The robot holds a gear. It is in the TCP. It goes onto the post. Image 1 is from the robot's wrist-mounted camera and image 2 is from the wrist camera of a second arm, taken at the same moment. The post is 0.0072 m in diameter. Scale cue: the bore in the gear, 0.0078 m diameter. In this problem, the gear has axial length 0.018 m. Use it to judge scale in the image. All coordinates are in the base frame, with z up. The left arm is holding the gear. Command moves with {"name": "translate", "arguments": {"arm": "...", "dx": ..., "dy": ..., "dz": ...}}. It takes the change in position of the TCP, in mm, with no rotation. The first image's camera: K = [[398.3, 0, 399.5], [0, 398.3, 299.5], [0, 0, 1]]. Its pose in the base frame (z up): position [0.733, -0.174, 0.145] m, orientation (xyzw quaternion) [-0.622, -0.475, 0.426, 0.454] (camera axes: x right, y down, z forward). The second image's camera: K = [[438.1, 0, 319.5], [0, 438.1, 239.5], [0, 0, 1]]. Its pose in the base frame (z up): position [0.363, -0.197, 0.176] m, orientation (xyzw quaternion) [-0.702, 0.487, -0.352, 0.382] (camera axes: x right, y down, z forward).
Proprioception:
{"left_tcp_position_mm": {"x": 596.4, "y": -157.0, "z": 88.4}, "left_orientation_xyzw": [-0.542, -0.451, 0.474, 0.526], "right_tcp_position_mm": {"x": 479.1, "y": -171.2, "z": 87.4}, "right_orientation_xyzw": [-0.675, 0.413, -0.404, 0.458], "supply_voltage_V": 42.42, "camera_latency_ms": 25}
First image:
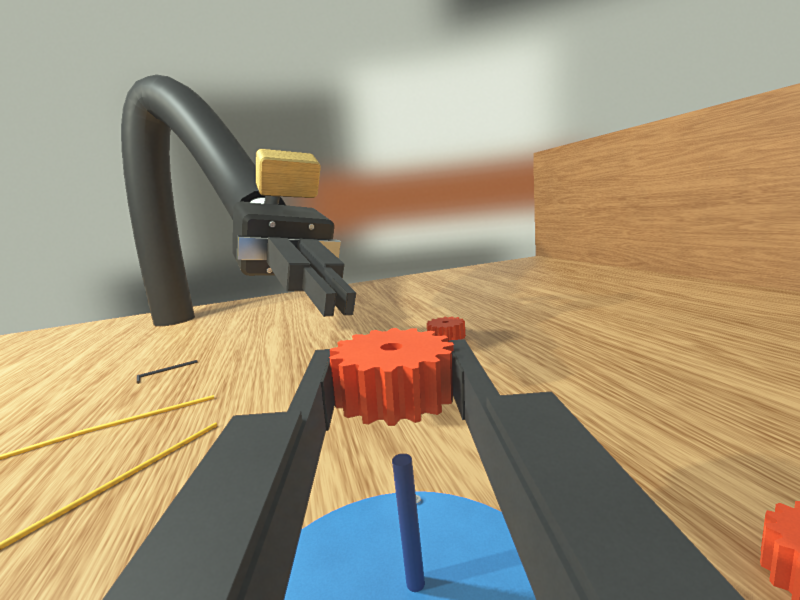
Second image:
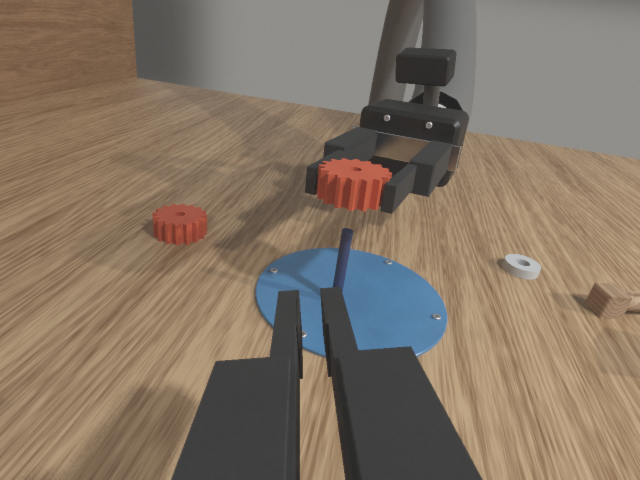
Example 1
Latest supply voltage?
42.42 V
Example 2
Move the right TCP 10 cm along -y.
{"name": "translate", "arguments": {"arm": "right", "dx": 0.0, "dy": -100.0, "dz": 0.0}}
